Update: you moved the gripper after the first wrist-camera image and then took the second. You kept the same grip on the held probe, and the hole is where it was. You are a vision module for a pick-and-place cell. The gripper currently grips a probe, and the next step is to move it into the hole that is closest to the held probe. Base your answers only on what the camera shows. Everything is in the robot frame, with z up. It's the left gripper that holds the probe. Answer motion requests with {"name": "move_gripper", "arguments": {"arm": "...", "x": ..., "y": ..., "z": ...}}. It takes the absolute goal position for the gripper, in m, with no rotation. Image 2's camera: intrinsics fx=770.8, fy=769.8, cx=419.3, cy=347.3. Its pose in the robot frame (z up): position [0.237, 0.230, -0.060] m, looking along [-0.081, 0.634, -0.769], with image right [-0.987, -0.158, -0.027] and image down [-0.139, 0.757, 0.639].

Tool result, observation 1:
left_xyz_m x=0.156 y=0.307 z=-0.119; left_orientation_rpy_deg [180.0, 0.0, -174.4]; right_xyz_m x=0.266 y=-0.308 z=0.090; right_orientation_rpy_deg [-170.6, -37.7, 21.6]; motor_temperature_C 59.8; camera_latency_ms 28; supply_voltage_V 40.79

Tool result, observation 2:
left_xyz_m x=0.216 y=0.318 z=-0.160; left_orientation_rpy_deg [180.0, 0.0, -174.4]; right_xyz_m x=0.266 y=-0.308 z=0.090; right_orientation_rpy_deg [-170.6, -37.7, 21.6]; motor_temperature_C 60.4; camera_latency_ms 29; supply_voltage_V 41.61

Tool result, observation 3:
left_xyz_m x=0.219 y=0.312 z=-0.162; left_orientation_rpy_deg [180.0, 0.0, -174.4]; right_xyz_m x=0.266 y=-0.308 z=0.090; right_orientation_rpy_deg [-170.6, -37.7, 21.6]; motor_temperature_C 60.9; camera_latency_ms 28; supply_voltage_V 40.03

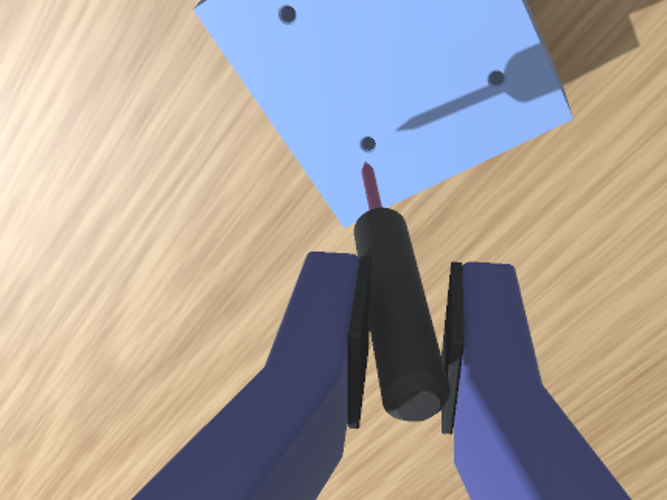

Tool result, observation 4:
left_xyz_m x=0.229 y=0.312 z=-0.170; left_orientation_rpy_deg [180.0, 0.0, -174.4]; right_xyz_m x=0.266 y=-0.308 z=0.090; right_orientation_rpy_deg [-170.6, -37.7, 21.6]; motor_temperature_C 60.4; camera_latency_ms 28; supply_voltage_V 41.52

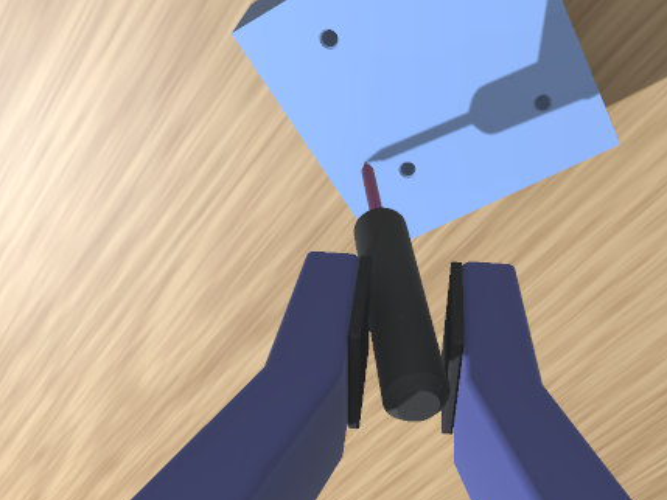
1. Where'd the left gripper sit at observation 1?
x=0.156 y=0.307 z=-0.119
